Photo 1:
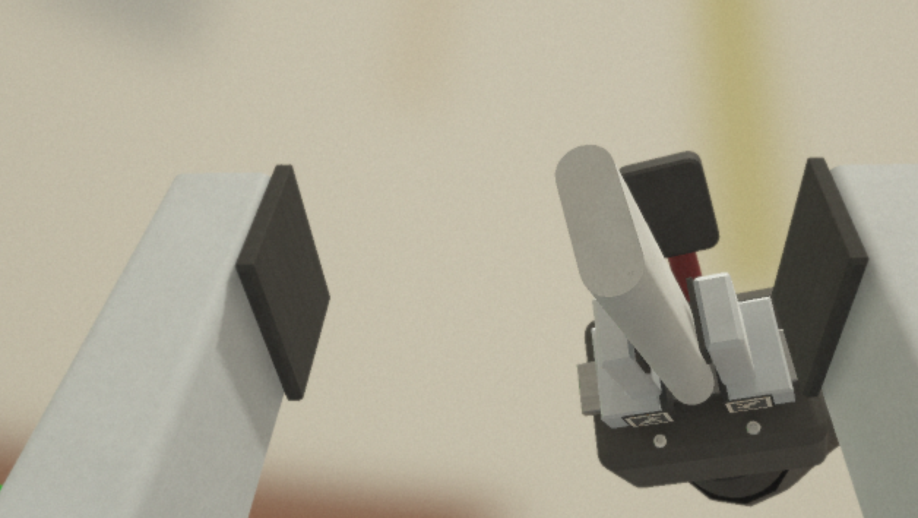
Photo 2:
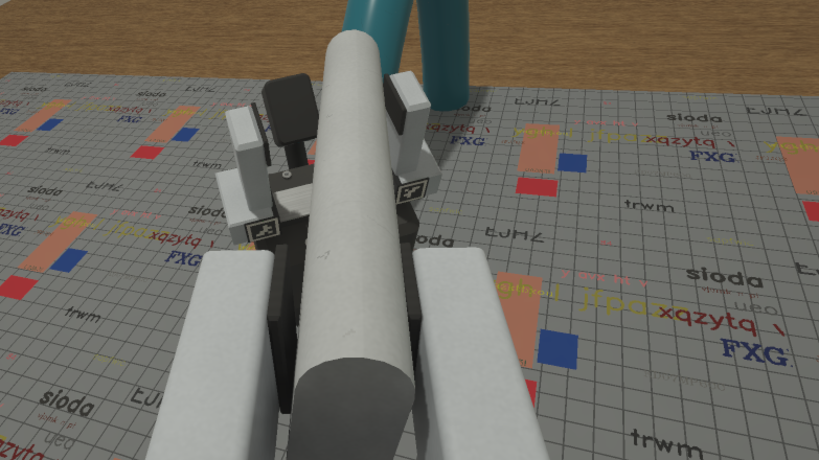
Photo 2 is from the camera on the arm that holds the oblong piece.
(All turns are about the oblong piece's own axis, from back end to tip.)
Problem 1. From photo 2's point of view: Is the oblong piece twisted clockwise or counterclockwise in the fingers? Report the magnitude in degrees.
8° clockwise

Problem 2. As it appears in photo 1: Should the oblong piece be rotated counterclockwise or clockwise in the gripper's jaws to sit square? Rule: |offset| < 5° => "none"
Clockwise

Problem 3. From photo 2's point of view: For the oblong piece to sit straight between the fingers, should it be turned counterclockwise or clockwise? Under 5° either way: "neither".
Counterclockwise

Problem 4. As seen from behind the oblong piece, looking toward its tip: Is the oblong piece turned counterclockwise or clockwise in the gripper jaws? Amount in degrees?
8° clockwise
